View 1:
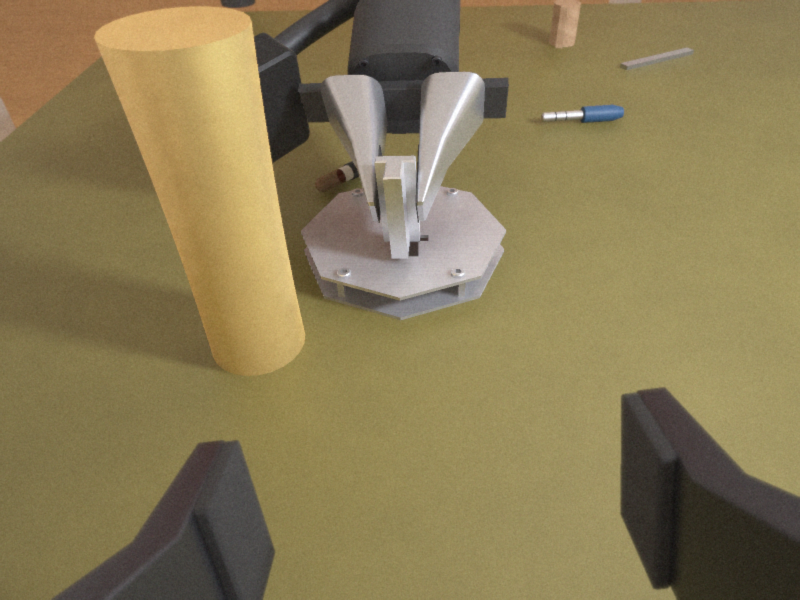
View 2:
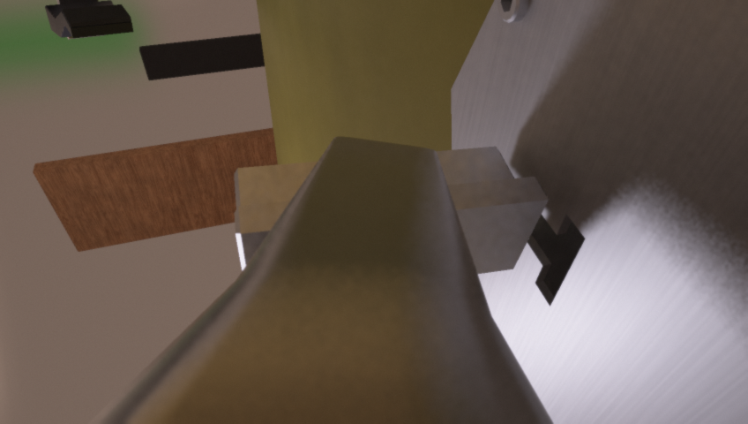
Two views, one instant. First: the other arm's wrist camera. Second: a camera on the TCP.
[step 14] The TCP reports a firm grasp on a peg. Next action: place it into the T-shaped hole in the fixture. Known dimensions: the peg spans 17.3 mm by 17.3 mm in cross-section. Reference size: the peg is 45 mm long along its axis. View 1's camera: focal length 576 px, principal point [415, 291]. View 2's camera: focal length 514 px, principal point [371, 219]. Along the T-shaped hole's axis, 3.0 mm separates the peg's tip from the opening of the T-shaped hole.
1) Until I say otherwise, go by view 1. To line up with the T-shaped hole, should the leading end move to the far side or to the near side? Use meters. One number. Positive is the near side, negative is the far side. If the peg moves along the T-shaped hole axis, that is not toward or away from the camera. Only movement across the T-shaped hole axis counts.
-0.0056
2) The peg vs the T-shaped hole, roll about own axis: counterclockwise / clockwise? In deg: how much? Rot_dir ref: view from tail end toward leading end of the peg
3° clockwise
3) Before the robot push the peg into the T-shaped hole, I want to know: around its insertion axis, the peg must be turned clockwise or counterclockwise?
Counterclockwise
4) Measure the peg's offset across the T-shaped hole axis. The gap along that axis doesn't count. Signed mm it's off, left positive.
4.4 mm
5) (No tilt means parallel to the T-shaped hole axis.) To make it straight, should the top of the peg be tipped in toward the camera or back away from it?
It should be tipped 4 degrees back away from the camera.
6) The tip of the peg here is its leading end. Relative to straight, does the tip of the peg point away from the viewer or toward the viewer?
away
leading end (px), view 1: [401, 247]
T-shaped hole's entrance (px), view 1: [410, 245]
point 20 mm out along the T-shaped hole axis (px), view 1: [409, 210]
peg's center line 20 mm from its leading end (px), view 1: [398, 213]
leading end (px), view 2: [512, 197]
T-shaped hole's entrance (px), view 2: [538, 234]
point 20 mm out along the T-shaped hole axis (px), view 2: [427, 259]
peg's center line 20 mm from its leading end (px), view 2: [397, 209]
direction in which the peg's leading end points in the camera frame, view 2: [0.97, -0.11, 0.20]
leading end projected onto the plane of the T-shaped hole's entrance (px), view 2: [527, 193]
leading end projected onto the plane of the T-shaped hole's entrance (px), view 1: [401, 252]
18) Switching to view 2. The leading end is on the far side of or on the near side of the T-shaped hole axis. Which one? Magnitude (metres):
0.0003 m to the far side
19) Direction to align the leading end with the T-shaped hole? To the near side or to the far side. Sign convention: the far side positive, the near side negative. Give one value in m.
-0.0003
